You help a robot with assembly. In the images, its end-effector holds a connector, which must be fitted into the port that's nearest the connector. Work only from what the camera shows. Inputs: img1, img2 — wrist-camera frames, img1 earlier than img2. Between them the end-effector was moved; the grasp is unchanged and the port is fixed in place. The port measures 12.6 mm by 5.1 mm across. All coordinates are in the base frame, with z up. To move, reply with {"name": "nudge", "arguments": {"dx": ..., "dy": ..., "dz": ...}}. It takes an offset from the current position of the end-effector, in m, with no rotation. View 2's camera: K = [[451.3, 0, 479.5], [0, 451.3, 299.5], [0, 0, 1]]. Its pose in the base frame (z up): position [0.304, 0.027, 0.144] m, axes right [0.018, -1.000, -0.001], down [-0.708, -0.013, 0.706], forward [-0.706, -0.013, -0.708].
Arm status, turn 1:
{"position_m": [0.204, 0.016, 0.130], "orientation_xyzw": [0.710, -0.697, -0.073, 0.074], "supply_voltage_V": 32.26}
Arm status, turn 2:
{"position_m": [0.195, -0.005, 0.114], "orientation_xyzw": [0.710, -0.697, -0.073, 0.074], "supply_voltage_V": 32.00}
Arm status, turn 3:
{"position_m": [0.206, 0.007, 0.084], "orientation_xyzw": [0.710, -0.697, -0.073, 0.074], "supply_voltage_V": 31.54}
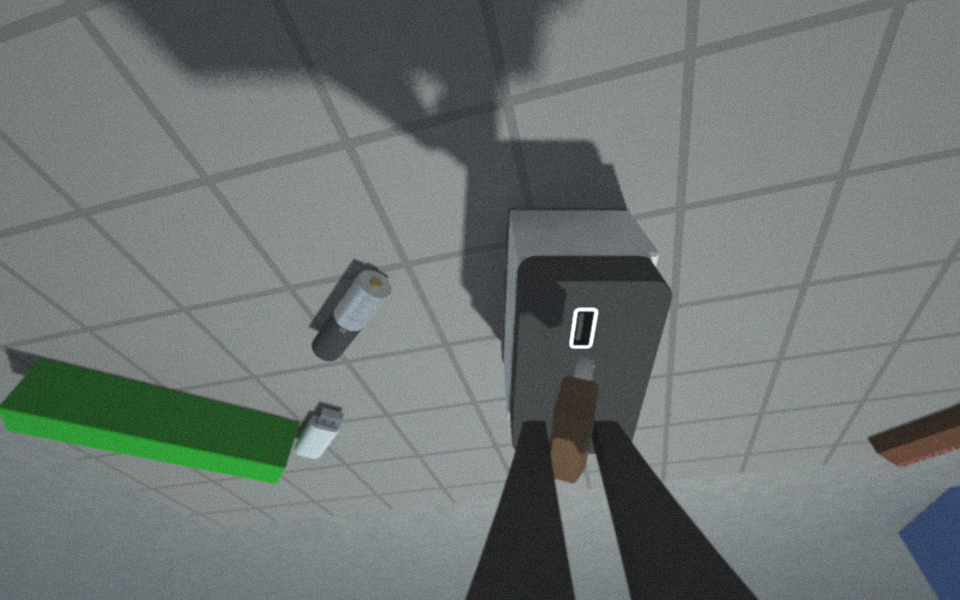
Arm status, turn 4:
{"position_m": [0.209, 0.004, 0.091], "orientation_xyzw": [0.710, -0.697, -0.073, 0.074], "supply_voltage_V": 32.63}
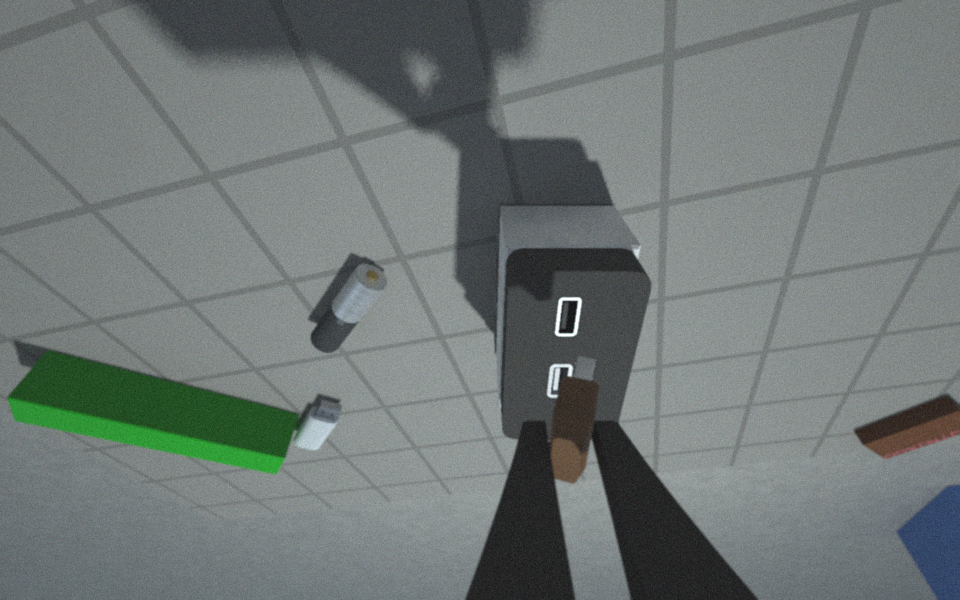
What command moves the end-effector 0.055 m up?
{"name": "nudge", "arguments": {"dx": 0.000, "dy": 0.000, "dz": 0.055}}
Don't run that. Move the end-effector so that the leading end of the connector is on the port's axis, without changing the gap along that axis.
{"name": "nudge", "arguments": {"dx": 0.002, "dy": 0.000, "dz": 0.000}}
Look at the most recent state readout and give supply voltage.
32.63 V
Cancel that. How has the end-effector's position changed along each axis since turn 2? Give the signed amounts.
[0.014, 0.009, -0.023]
